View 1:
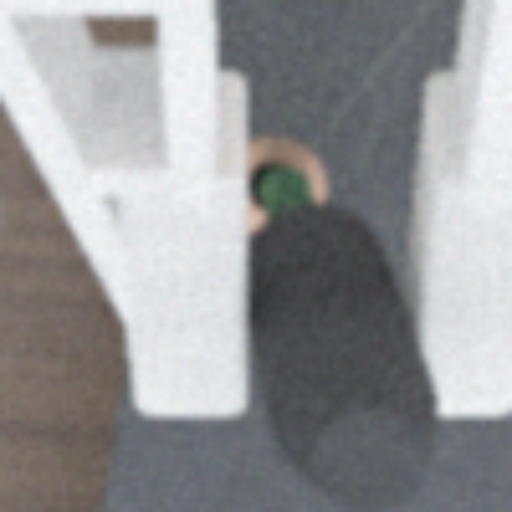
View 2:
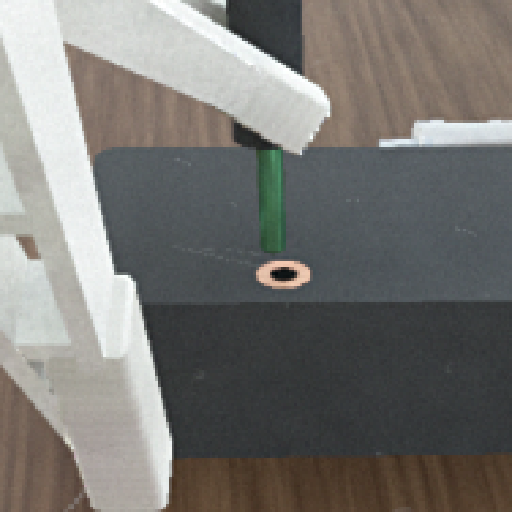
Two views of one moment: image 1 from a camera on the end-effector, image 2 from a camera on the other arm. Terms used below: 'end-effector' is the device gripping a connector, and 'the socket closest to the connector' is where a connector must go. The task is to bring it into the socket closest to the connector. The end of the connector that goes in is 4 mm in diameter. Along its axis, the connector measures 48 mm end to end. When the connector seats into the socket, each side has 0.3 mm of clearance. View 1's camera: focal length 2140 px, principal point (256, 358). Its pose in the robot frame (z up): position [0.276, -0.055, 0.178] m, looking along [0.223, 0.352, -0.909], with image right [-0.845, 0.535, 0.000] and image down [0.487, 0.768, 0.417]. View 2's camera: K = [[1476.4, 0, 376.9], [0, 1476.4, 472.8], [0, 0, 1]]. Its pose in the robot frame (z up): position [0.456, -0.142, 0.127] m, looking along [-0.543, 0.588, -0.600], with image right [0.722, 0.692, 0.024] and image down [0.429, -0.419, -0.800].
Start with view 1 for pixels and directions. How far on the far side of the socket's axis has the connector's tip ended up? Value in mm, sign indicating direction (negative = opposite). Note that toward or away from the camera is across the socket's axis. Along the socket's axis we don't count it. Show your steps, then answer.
View 1: tip at (285, 187), socket at (272, 186)
View 2: tip at (273, 250), socket at (283, 274)
Let g be the gap along the axis, d the offset away from view 1's camera, and s the offset to the right in view 1
s ≈ 1.0 mm
In view 1 it looks 0.1 mm out along the axis: 0.34 g + 0.94 d - 0.01 s = 0.1
In view 2 it looks 3.7 mm out along the axis: 0.87 g + 0.1 d + 0.48 s = 3.7
Solving: g = 3.8 mm, d = -1.3 mm
So: -1.3
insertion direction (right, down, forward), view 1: [0.00, -0.42, 0.91]
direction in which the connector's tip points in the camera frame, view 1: [-0.09, -0.41, 0.91]
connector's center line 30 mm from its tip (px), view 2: (266, 56)
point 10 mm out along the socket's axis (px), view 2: (283, 216)
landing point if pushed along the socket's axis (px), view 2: (274, 272)
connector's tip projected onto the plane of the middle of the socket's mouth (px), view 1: (284, 170)
